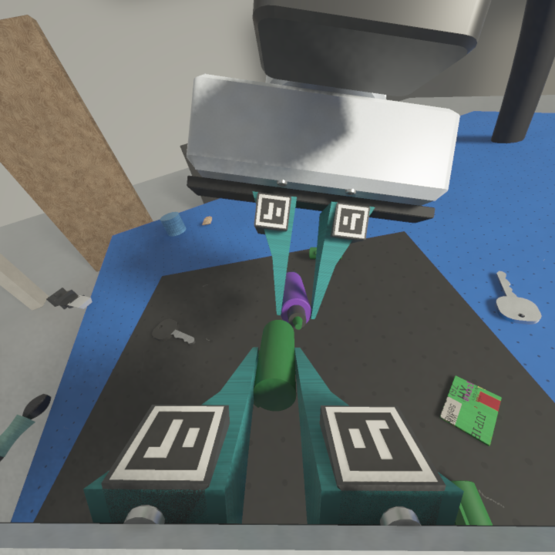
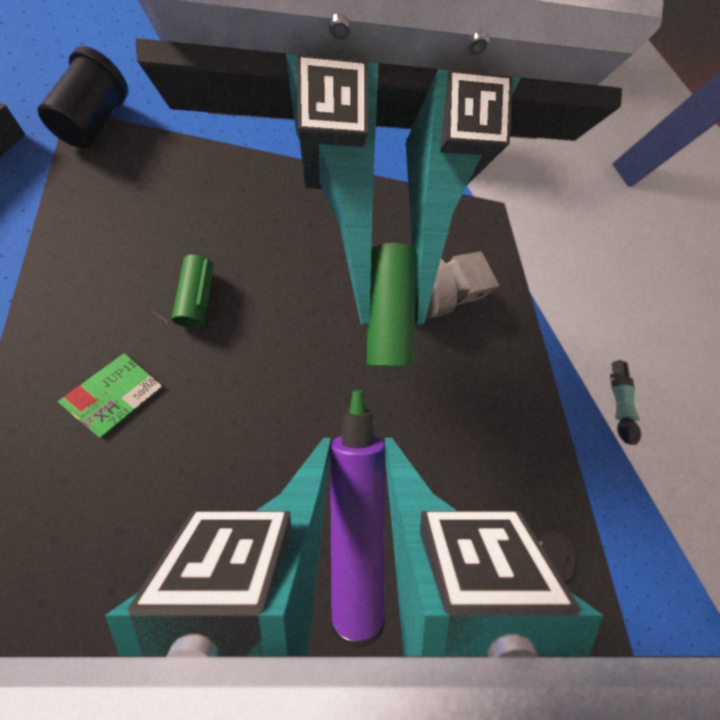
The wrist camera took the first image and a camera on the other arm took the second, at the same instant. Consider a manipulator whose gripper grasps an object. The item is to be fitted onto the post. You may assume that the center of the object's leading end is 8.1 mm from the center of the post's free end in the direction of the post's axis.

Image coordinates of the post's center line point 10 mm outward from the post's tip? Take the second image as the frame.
(357, 360)
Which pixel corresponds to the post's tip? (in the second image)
(357, 391)
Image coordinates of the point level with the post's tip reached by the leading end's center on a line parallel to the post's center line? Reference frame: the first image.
(278, 325)
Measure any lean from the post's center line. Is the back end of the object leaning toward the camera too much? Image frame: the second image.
No
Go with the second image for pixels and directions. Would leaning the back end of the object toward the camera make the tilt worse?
No
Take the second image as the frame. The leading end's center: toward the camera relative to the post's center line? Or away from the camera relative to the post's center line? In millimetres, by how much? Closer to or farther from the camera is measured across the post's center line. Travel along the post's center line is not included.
Away, 0.8 mm
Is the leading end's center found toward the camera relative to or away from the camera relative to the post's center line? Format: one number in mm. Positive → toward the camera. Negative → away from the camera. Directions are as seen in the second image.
-0.8
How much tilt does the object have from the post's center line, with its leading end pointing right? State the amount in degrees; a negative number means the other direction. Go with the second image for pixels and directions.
-1
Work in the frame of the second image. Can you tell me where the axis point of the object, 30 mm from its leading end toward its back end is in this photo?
(392, 271)
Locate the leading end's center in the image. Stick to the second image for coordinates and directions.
(389, 366)
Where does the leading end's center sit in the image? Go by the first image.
(278, 332)
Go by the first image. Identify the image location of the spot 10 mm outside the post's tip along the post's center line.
(300, 336)
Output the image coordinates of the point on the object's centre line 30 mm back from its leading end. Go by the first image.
(275, 381)
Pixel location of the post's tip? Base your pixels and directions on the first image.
(298, 326)
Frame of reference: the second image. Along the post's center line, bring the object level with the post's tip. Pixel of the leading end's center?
(389, 391)
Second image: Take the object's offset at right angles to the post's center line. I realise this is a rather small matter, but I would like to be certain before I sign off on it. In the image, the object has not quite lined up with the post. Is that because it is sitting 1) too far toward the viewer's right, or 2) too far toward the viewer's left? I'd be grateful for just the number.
1
